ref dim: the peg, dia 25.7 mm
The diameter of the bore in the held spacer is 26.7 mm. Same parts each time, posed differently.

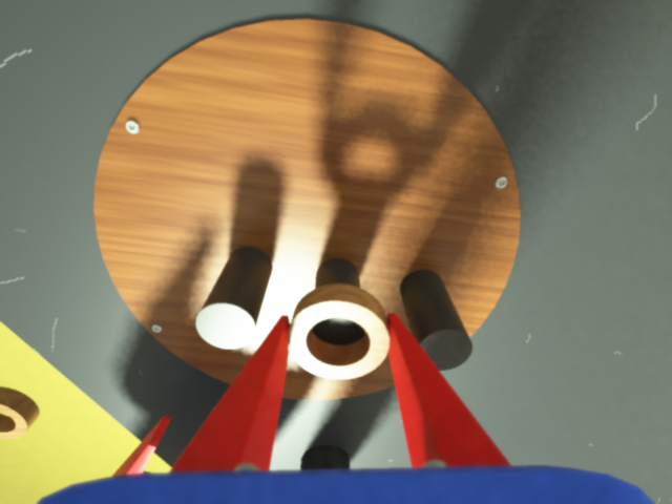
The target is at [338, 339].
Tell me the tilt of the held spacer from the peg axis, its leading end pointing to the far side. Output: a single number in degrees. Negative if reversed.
0
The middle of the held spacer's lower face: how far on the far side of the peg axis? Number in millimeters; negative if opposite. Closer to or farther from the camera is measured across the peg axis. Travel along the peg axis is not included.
-10.8
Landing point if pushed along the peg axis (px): [339, 320]

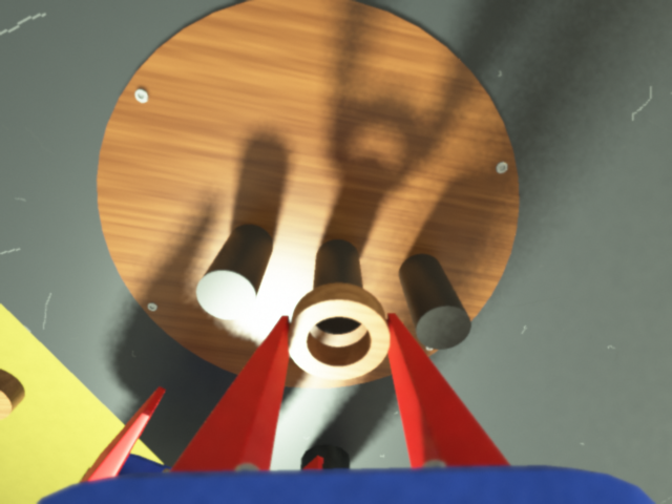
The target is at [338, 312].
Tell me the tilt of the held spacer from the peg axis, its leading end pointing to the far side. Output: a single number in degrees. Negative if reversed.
0
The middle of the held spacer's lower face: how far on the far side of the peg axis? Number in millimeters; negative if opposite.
0.0
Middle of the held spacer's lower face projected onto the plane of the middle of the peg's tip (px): [338, 312]

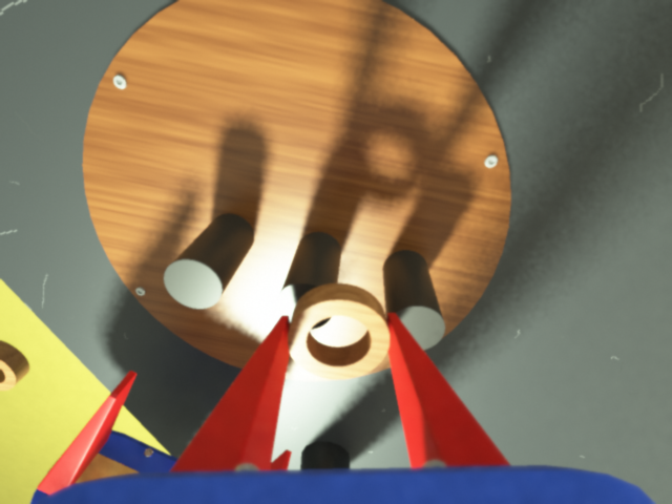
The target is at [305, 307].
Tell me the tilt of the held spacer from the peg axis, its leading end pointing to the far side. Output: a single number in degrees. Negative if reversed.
2
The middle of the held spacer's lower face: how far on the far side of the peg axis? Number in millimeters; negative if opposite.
1.8
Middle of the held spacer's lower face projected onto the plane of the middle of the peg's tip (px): [339, 316]

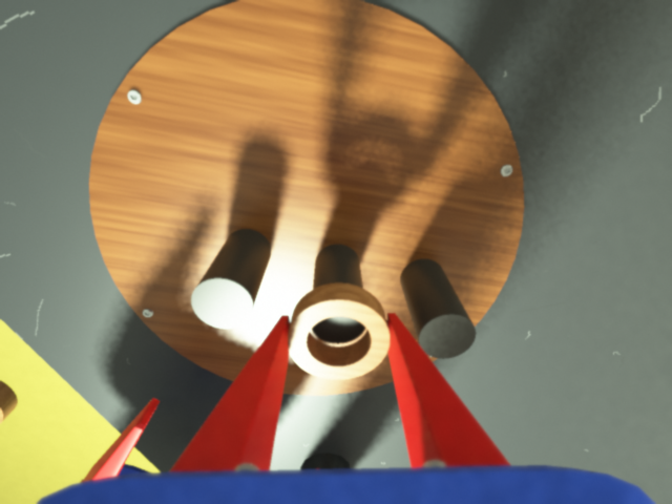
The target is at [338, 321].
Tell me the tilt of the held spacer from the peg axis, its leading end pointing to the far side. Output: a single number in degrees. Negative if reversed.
0
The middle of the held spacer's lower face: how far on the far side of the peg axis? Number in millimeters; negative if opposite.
-0.1
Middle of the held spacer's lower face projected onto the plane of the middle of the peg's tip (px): [338, 321]

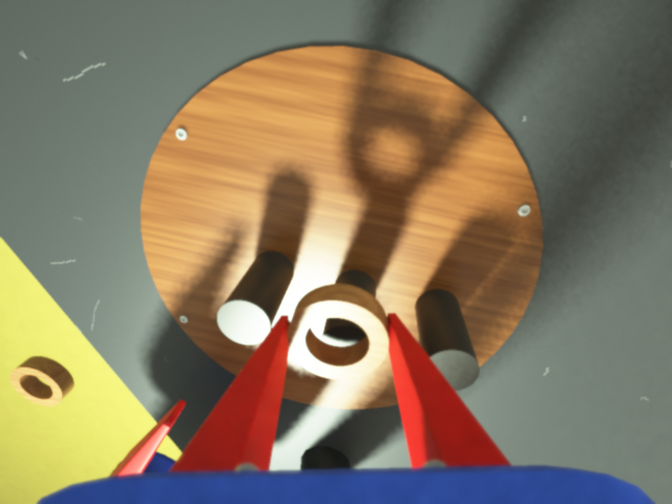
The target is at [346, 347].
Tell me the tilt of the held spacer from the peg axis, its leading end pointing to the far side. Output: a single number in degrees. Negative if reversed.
-2
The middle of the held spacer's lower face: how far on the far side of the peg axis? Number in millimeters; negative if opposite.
-17.9
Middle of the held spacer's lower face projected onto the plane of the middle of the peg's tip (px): [341, 315]

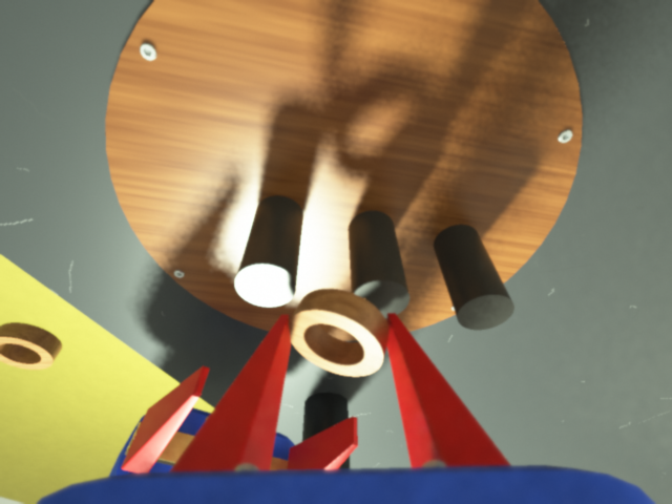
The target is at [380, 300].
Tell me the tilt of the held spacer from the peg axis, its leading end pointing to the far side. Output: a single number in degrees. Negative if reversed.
3
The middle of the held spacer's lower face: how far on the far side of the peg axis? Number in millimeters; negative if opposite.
3.3
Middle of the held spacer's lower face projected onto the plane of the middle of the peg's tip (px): [342, 308]

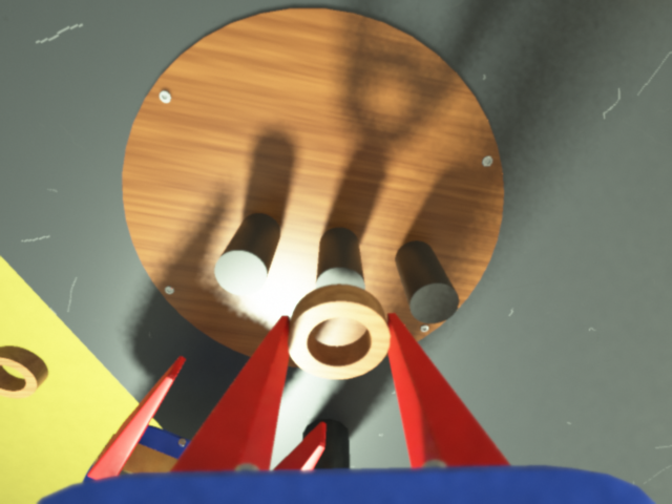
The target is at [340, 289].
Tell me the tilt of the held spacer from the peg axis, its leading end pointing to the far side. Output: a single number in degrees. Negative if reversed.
-2
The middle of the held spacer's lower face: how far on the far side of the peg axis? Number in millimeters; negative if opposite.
-1.3
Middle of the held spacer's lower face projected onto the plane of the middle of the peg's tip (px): [337, 287]
